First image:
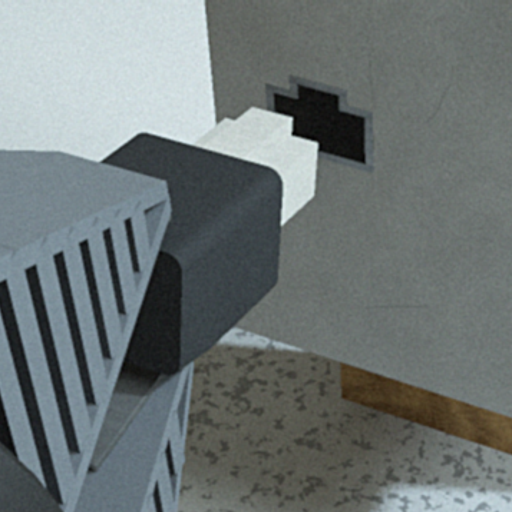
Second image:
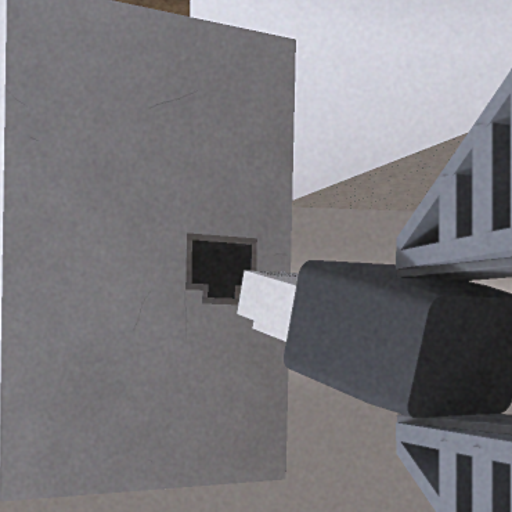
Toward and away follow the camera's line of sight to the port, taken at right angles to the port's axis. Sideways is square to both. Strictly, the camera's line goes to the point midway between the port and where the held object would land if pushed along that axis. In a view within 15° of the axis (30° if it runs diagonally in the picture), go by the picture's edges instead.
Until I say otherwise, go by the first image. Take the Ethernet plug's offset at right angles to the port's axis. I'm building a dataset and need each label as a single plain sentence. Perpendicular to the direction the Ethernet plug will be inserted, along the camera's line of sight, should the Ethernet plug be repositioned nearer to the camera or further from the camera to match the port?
It should be repositioned further from the camera.

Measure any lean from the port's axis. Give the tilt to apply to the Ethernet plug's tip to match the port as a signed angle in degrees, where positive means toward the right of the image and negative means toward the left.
-7°

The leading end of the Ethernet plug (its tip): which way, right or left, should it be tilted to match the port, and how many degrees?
Left, 7°

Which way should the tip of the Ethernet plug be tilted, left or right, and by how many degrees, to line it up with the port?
Left, 7 degrees

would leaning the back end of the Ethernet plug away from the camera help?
yes

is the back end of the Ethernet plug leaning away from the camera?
no

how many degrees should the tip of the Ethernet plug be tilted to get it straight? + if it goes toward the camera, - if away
+12°
